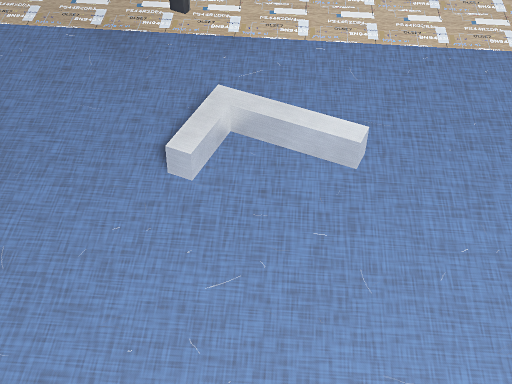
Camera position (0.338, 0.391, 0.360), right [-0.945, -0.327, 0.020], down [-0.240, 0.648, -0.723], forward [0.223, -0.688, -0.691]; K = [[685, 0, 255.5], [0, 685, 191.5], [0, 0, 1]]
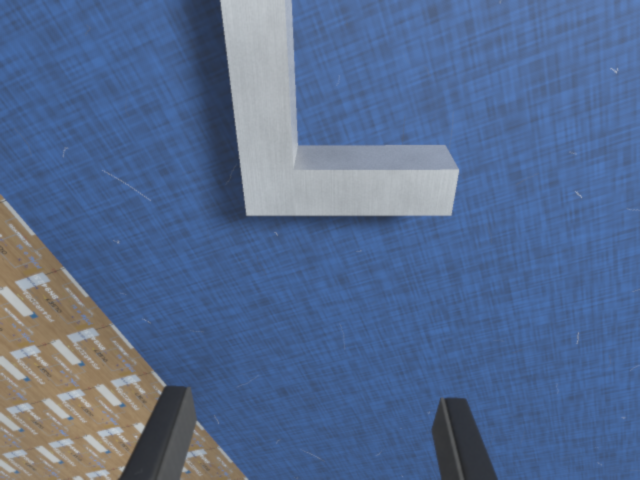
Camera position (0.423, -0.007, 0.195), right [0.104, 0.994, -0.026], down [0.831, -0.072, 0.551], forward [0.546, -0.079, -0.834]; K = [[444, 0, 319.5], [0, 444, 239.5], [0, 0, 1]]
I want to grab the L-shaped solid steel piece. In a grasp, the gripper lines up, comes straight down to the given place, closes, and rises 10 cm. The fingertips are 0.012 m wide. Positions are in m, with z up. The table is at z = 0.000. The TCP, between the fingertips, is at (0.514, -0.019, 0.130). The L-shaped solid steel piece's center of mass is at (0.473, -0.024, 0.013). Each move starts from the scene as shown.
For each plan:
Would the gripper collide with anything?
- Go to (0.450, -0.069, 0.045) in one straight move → No.
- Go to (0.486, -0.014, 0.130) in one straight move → No.
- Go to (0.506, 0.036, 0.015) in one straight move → Yes.
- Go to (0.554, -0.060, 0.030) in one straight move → No.
